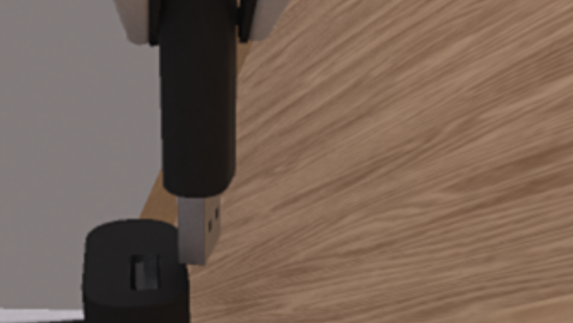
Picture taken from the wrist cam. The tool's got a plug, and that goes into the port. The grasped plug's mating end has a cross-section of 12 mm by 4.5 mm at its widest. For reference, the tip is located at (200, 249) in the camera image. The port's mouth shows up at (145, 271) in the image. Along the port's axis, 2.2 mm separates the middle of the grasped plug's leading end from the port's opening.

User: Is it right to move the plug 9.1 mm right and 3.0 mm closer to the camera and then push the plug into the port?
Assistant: No. That move goes the wrong way. Twist the plug 17.6° counterclockwise, as seen from its tail end. Shift the plug 9.1 mm left and 3.0 mm closer to the camera. Then slide it straight in.
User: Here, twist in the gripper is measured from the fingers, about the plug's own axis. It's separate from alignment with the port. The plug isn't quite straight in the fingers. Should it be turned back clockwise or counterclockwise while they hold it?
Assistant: It should be turned back counterclockwise, 17.6 degrees.
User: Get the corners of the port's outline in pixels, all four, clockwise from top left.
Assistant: (129, 254), (159, 253), (163, 288), (129, 289)
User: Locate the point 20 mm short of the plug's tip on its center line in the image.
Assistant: (199, 133)
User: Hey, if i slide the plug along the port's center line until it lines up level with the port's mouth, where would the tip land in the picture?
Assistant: (200, 261)
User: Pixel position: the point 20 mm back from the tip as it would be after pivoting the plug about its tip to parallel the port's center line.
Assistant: (199, 133)
